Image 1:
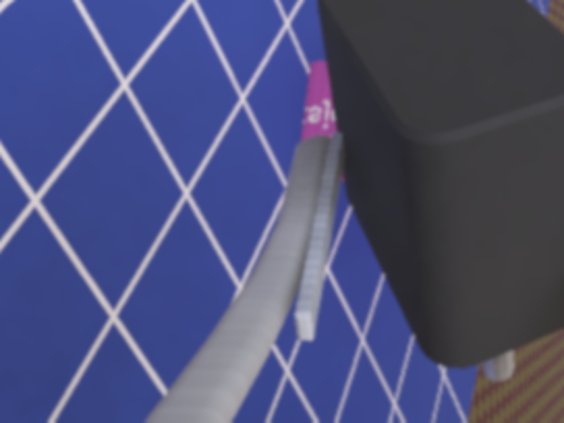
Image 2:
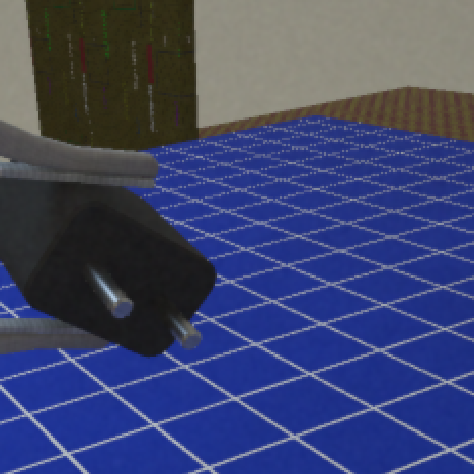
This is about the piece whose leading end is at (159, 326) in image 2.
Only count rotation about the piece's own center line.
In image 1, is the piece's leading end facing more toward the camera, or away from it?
Away

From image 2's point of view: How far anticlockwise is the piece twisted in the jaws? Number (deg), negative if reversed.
-23
